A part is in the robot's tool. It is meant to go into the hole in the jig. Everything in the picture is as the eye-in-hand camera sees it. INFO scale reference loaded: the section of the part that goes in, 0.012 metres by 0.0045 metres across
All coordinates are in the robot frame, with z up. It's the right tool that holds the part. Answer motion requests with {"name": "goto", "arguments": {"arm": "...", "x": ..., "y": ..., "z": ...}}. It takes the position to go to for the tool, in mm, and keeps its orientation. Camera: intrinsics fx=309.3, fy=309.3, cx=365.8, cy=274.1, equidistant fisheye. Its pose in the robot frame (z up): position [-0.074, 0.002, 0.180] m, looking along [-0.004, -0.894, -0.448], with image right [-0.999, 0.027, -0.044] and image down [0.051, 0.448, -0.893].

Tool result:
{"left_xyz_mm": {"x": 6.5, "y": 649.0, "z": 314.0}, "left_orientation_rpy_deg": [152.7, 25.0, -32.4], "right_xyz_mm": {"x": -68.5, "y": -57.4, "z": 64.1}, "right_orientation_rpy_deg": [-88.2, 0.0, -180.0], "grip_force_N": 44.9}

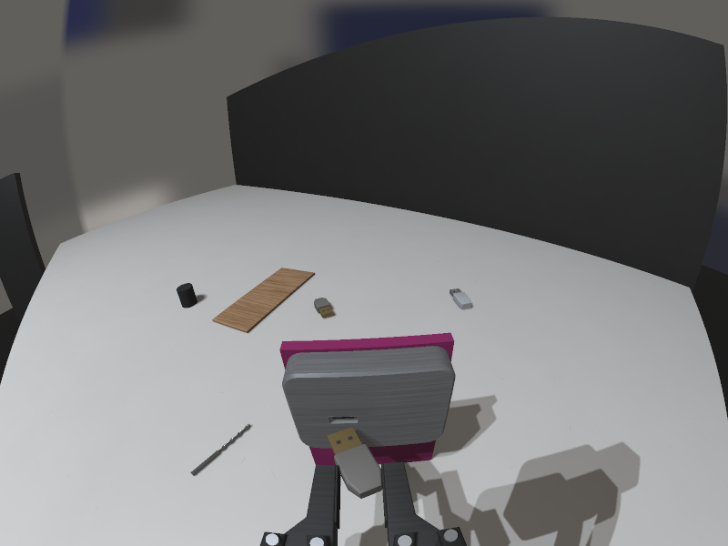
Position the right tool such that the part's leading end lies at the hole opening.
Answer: {"name": "goto", "arguments": {"arm": "right", "x": -70.1, "y": -61.2, "z": 69.3}}
